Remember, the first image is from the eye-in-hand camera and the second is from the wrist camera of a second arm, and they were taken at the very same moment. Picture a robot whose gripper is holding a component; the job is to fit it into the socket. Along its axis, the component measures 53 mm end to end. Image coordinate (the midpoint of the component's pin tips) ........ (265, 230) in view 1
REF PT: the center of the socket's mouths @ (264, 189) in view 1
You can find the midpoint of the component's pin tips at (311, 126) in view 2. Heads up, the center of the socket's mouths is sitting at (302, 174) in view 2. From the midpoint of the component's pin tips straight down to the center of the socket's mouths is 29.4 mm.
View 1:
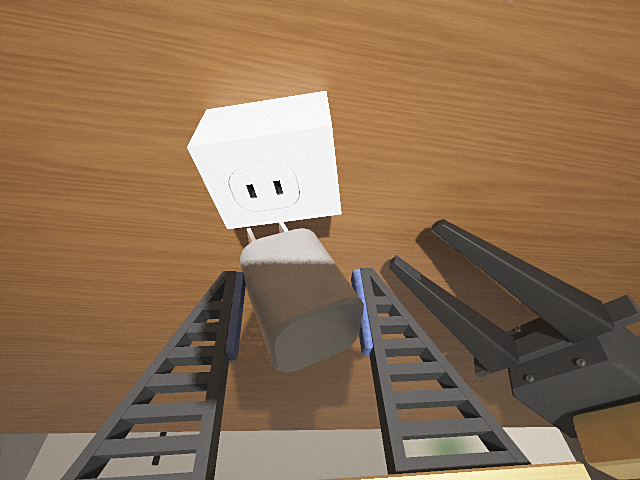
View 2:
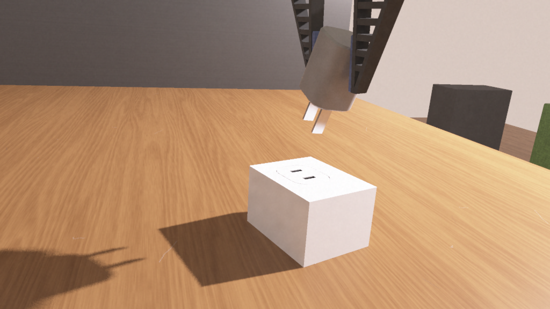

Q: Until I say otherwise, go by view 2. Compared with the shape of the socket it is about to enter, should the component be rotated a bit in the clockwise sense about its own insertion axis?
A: No
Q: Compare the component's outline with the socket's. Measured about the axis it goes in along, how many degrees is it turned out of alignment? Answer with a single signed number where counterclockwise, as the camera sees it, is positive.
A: -9.9 degrees
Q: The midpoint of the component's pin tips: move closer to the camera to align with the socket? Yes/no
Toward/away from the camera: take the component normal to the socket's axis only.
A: No
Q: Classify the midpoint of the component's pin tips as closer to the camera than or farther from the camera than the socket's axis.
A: Closer
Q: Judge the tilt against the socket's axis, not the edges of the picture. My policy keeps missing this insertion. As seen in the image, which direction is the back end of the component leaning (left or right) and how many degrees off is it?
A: Right, 15.9 degrees
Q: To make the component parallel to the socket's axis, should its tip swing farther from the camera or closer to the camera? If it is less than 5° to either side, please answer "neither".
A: Closer
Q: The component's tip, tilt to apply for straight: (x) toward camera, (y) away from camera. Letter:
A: x
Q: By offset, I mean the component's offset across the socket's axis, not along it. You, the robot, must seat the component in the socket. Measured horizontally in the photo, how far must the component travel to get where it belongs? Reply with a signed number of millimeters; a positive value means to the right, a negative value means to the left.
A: -2.9 mm
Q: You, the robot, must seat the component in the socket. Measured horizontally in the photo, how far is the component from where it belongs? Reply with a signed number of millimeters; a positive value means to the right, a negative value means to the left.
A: +2.9 mm
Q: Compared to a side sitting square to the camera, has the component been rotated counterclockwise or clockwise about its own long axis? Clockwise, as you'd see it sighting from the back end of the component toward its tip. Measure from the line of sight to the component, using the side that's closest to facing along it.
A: Counterclockwise
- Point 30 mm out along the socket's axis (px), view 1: (258, 234)
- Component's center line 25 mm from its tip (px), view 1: (286, 271)
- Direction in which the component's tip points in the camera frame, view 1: [-0.41, -0.58, 0.70]
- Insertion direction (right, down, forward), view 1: [-0.05, -0.72, 0.70]
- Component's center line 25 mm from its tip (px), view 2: (328, 87)
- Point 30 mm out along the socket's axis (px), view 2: (306, 124)
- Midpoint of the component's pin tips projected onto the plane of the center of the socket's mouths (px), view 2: (307, 175)
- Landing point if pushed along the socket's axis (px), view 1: (270, 186)
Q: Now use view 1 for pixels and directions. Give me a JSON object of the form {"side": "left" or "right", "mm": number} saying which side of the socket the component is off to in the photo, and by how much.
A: {"side": "right", "mm": 2.2}
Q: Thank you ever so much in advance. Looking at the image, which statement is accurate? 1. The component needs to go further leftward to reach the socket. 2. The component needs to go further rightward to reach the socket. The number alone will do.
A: 1
